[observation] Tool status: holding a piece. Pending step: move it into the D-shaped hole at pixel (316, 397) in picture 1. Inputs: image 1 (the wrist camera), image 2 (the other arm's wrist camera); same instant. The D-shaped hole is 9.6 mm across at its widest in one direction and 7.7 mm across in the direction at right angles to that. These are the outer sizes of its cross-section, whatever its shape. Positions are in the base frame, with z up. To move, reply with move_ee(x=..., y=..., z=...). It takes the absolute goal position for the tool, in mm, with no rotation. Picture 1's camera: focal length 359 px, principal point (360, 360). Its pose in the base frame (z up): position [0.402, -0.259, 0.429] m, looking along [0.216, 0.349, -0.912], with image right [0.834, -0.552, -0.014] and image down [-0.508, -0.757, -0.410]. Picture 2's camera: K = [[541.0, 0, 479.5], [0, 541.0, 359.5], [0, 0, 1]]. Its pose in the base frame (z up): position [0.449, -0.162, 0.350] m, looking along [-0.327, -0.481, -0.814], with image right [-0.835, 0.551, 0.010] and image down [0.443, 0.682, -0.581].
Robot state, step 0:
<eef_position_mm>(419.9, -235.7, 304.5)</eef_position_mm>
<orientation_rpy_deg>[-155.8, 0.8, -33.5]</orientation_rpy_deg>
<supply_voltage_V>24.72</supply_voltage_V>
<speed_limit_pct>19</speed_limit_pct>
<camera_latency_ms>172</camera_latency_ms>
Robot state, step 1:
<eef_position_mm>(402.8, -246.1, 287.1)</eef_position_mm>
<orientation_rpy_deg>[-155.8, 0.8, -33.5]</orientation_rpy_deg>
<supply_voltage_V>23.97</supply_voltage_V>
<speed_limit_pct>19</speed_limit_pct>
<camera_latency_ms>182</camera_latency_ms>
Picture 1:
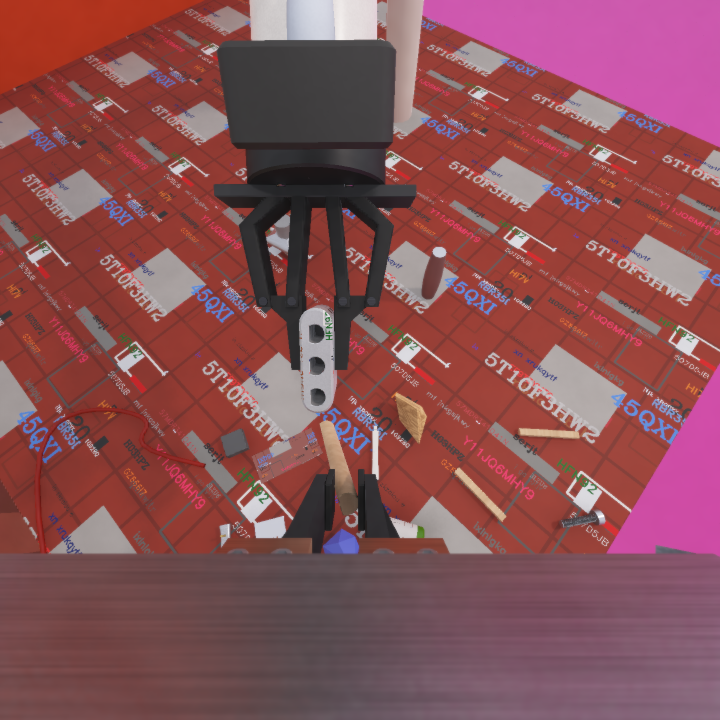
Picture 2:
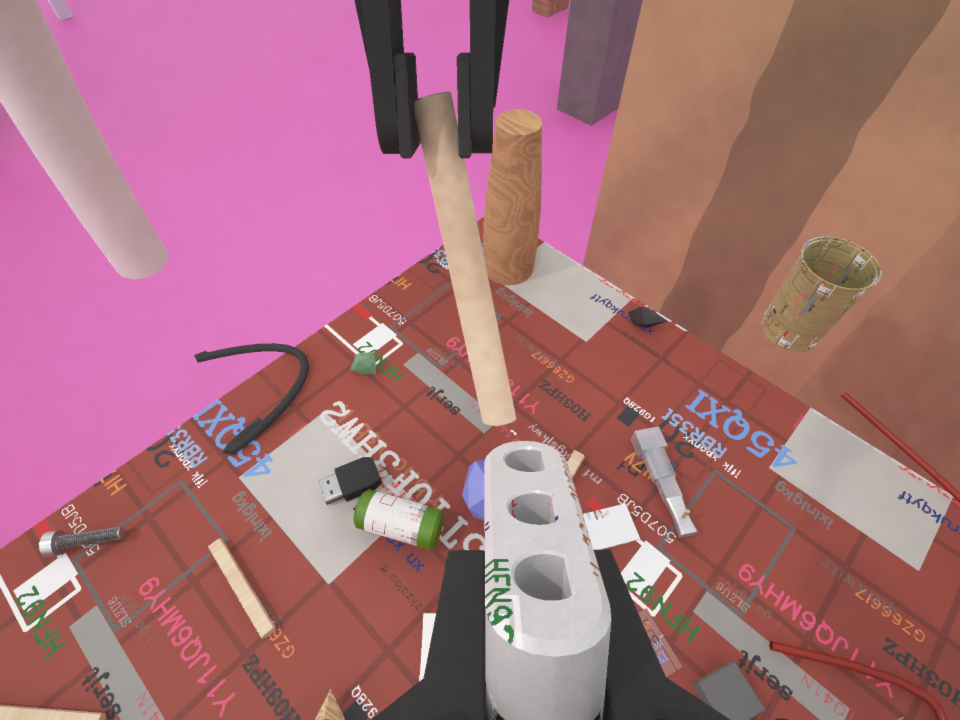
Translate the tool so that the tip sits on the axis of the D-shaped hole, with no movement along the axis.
move_ee(x=406.2, y=-232.3, z=296.9)
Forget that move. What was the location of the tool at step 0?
(419.9, -235.7, 304.5)
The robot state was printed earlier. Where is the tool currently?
(402.8, -246.1, 287.1)
